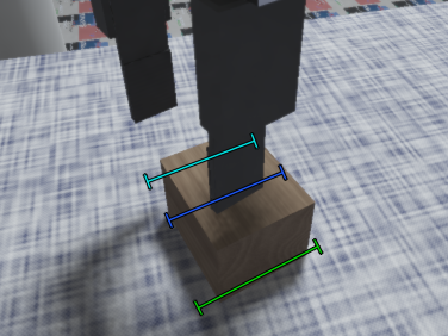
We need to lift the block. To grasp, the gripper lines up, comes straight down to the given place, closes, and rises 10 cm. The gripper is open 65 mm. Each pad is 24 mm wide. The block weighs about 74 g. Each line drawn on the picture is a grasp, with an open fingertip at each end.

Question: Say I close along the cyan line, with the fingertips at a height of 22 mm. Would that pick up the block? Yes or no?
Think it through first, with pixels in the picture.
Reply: Open fingertips: [147, 181] and [254, 140]
Way in: clear.
The fingers overlap it by 19 mm from their tips.
Width at the pads: 49 mm
Once gripped, the pads press on it head-on.
Weight: about 74 g
Center of mass: [234, 208], 29 mm horizontally from the middle of where it's gripped
The pads can hold that.
Answer: Yes
